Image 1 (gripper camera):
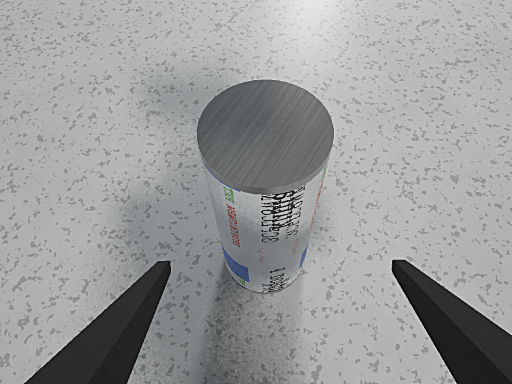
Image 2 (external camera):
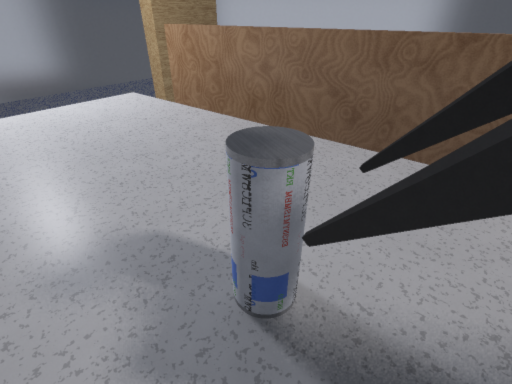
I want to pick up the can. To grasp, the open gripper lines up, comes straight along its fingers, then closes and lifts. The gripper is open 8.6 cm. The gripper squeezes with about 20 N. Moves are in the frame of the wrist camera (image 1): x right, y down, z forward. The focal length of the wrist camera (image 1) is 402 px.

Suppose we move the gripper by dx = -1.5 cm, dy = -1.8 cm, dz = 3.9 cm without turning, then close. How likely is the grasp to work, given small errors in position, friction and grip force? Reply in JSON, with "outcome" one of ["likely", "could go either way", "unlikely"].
{"outcome": "could go either way"}

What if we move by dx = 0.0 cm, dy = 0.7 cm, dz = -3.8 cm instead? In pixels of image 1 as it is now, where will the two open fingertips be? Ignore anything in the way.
[144, 311] and [434, 310]
